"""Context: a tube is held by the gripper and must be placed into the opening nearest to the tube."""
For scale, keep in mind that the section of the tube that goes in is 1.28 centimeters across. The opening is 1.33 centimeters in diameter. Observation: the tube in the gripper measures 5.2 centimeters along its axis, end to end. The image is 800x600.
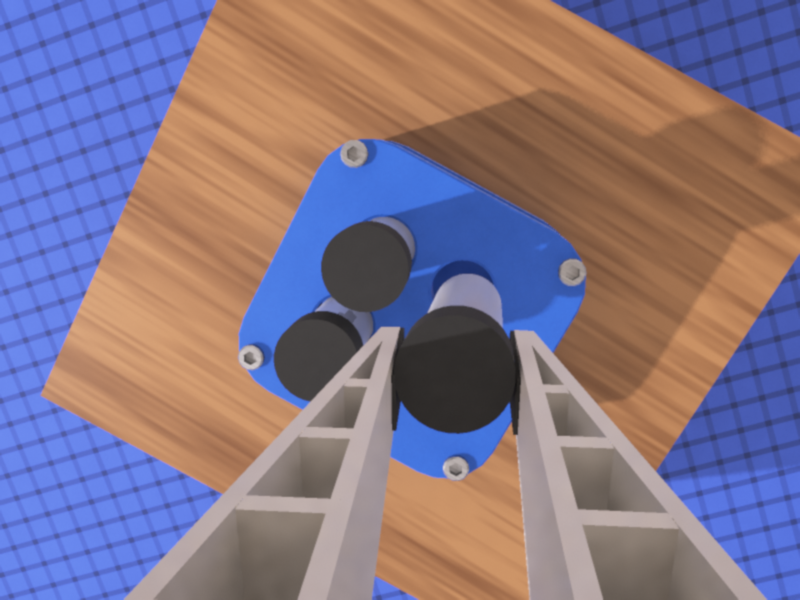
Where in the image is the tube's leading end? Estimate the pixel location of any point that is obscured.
(467, 306)
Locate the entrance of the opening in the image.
(462, 292)
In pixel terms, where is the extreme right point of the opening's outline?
(494, 292)
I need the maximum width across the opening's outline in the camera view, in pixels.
63
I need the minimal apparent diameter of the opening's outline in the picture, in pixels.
62
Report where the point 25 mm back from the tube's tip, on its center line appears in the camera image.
(462, 332)
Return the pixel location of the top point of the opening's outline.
(463, 260)
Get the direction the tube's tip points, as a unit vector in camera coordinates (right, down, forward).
[0.12, -0.16, 0.98]
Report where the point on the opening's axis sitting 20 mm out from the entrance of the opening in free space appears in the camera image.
(461, 311)
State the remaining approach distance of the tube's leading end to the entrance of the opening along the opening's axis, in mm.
Unclear when looking along the axis: probably 4 to 21 mm. A look from the side would help.
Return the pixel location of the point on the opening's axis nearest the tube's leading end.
(461, 305)
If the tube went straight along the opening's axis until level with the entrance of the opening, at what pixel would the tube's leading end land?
(468, 292)
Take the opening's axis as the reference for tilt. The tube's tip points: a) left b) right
b
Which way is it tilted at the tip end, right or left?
right
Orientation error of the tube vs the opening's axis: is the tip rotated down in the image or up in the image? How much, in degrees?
1 degree down
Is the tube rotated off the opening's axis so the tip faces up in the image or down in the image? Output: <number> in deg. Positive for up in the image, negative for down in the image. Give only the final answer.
-1
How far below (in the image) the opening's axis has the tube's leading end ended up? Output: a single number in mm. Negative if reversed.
0
